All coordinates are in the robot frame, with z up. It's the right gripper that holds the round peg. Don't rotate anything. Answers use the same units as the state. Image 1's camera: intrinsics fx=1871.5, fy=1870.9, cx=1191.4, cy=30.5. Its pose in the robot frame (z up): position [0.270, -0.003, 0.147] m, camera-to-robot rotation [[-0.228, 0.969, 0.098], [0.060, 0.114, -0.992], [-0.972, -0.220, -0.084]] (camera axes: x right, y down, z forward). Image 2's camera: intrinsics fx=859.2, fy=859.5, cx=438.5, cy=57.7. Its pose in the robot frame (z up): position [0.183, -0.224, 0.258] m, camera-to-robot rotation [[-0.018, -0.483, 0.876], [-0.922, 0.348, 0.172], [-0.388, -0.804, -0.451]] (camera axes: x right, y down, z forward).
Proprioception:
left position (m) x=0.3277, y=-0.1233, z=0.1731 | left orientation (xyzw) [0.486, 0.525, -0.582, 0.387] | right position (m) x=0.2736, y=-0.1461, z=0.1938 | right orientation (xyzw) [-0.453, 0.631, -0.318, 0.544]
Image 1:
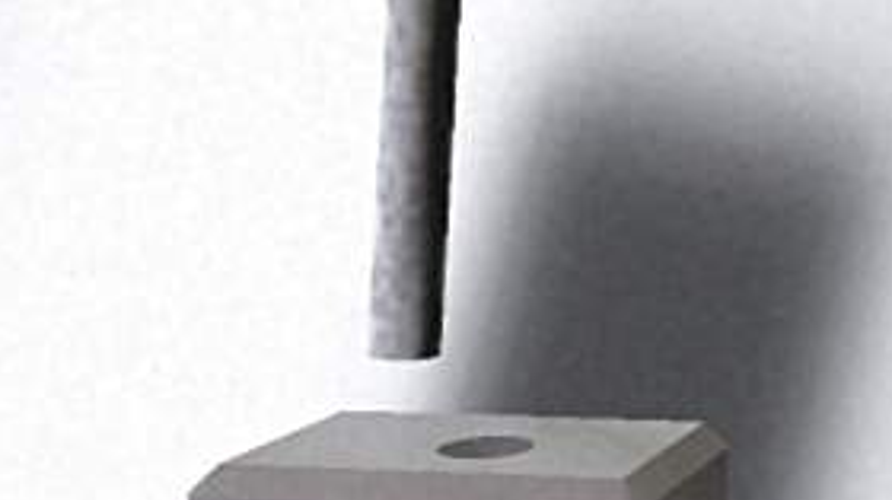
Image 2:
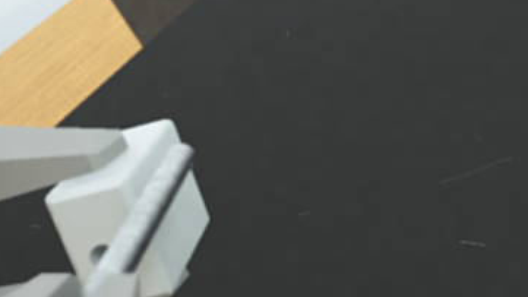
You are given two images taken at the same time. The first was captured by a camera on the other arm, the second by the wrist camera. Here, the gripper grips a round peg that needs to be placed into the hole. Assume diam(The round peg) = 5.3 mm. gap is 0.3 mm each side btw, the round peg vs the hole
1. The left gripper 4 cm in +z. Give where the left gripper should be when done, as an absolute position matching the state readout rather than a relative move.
x=0.3277, y=-0.1233, z=0.2131
